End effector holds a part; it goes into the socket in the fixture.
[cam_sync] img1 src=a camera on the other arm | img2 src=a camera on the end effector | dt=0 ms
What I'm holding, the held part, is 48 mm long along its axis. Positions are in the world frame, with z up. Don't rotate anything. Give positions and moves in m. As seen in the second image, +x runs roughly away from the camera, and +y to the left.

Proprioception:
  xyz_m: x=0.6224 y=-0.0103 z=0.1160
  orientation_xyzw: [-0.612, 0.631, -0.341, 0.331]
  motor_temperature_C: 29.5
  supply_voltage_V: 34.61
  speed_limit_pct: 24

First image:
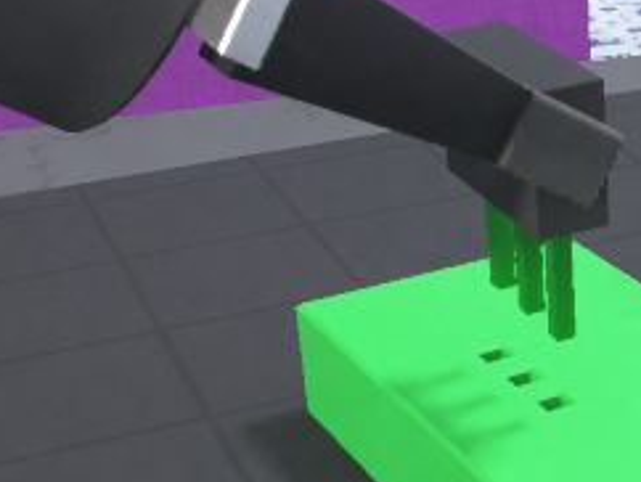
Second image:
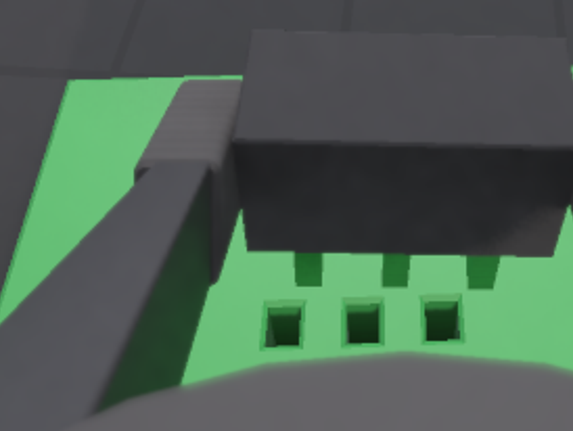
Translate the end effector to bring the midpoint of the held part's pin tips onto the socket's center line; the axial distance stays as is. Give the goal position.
x=0.6224 y=-0.0053 z=0.1160

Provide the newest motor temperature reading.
29.5 C
